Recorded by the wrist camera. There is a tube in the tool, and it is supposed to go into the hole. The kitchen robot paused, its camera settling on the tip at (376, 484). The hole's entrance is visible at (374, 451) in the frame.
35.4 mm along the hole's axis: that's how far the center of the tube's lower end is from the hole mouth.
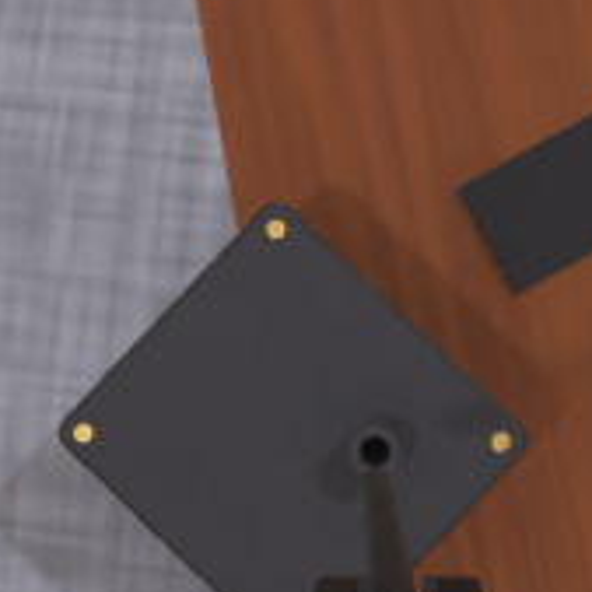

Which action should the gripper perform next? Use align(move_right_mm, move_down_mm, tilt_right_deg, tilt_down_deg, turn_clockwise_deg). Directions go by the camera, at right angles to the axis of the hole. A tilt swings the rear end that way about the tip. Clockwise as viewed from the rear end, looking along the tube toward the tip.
align(-0.6, -3.2, -2, -7, 0)

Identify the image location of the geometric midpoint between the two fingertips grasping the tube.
(397, 589)

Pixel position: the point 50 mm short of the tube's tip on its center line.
(388, 562)

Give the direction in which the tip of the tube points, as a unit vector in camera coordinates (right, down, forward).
[-0.04, -0.04, 1.00]

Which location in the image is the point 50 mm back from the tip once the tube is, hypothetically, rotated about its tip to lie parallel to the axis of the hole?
(373, 520)

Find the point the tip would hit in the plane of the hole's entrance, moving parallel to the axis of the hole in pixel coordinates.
(377, 467)

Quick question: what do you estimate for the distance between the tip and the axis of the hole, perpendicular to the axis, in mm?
3.2 mm
